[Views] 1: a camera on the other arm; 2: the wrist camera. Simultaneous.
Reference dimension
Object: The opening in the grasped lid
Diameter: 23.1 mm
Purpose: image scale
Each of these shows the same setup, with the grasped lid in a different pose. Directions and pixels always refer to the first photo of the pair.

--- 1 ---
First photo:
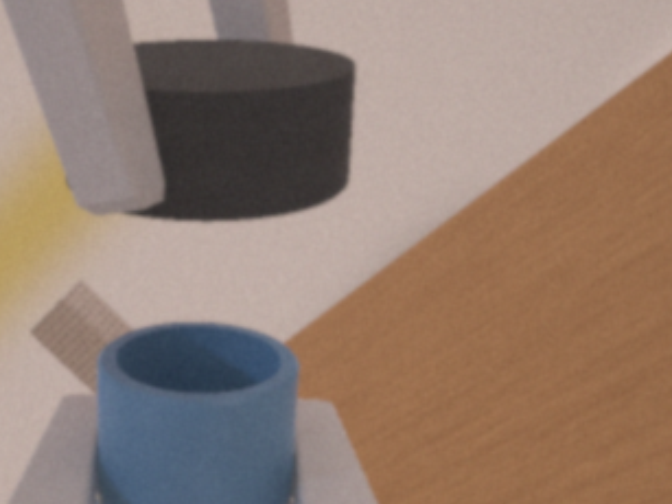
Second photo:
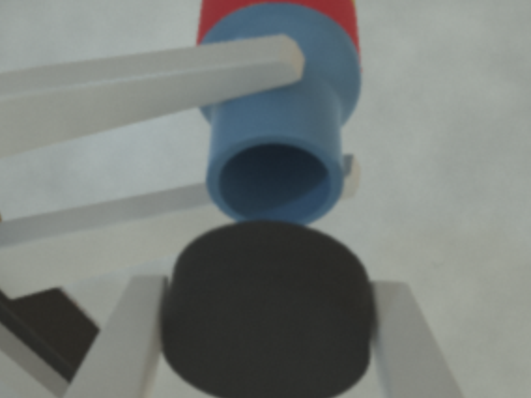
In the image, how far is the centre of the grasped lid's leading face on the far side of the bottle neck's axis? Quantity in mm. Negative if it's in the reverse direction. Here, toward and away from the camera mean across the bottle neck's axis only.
-0.5

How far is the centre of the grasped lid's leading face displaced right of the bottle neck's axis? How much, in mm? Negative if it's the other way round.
0.4

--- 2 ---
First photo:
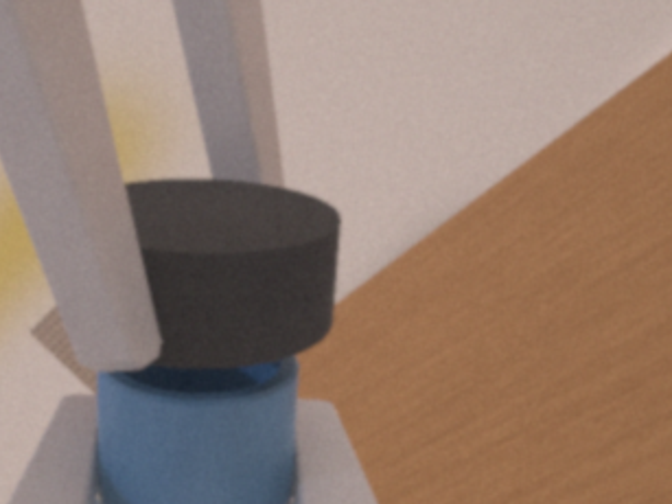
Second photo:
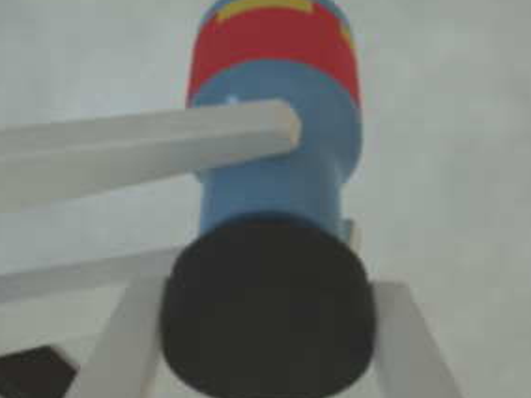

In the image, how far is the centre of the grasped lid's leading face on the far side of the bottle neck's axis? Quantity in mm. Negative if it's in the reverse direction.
0.0

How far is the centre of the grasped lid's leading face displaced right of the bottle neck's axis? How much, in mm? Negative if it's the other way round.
0.0

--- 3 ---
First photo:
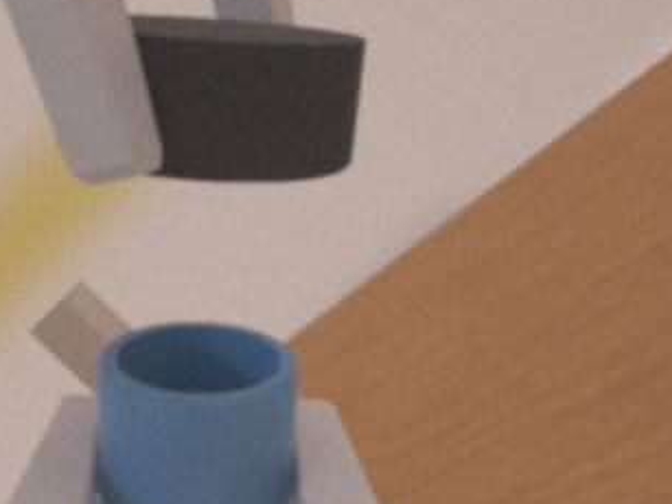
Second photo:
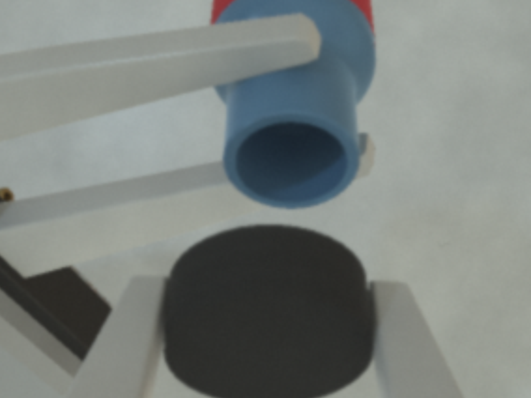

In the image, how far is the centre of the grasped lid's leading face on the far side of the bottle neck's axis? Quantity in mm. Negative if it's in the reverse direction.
-3.6

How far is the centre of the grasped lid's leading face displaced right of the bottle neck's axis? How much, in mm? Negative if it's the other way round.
0.1
